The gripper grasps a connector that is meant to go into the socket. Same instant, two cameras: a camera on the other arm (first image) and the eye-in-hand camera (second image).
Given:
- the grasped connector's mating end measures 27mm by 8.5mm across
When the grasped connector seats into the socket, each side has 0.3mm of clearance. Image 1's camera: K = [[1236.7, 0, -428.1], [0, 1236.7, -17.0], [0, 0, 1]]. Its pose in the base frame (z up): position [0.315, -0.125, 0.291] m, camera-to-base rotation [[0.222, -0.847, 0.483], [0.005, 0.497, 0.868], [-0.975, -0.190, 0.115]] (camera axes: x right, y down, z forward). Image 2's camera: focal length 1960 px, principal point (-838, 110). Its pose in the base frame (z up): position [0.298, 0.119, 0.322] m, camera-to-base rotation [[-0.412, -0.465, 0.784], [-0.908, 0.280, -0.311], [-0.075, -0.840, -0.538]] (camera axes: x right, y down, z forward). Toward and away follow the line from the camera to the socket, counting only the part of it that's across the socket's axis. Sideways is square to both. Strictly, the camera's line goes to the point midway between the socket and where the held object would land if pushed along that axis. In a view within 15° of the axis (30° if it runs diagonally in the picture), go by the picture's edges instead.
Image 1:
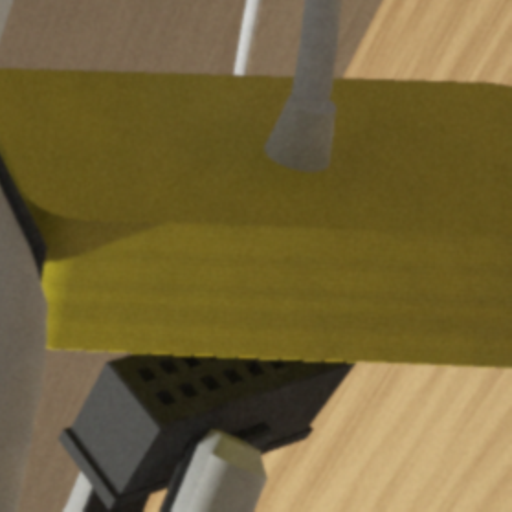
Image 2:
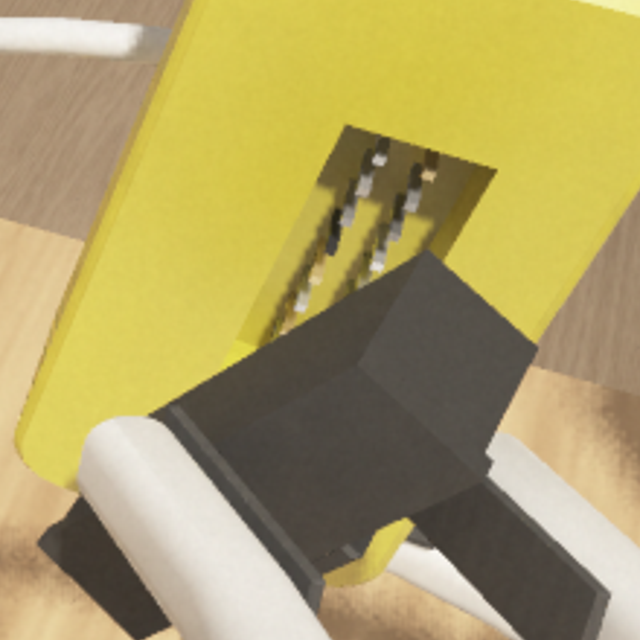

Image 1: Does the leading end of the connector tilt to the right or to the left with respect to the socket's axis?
right

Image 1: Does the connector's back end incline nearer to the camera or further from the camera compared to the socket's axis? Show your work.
Leading end at (233, 360)
10 mm back along its center line: (199, 413)
If it were straight, that would be at (212, 429)
The difference has a component of 7.8 px further from the camera
At about 5.76 px/mm, that's 7.8 / 5.76 = 1.4 mm
Its back end leans asin(1.4 / 10) = 8° that way, so its leading end points nearer to the camera
So: further

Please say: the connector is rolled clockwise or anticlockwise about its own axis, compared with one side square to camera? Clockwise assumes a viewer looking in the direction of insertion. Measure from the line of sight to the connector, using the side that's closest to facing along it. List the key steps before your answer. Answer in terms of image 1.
Across its leading end, its midline runs from (205, 329) to (262, 393)
Square to the camera, that would run from (194, 336) to (273, 385)
So it's rolled about 26° anticlockwise
So: anticlockwise

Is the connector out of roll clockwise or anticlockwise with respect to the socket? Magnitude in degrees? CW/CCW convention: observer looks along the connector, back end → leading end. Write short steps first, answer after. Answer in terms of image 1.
Across its leading end, its midline runs from (205, 329) to (262, 393)
Matched to the socket, that would run from (219, 328) to (247, 394)
So it's rolled about 24° clockwise
So: 24° clockwise

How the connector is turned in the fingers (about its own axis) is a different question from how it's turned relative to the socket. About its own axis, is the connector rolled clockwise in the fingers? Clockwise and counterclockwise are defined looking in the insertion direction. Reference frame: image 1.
yes

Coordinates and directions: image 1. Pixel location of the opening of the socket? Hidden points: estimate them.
(257, 283)

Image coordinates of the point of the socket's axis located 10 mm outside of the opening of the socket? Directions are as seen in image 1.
(235, 357)

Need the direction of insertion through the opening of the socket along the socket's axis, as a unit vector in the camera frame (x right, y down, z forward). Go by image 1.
[0.00, -0.90, -0.43]

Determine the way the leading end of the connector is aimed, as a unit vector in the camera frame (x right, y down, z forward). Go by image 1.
[0.06, -0.79, -0.61]

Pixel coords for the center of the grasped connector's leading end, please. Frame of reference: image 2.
(317, 387)

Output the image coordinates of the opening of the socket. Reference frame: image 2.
(342, 287)

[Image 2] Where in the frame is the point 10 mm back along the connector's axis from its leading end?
(265, 470)

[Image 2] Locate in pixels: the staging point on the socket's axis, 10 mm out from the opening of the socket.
(322, 382)

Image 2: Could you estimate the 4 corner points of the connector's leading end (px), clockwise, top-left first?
(130, 423), (428, 245), (540, 345), (221, 510)

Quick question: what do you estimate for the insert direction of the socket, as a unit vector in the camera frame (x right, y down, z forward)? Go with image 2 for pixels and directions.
[0.51, -0.59, 0.62]

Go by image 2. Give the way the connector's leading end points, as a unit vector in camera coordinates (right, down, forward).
[0.68, -0.46, 0.58]

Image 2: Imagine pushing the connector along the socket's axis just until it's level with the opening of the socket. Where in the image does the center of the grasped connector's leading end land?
(339, 286)

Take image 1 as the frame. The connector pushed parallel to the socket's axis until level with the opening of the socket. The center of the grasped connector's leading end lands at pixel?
(256, 282)

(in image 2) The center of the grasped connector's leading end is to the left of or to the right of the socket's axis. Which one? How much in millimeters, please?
0.2 mm left

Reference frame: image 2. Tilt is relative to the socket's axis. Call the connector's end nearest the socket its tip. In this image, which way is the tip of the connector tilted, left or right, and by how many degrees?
Right, 11 degrees

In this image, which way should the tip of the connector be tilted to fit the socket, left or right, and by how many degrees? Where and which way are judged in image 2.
Left, 11 degrees
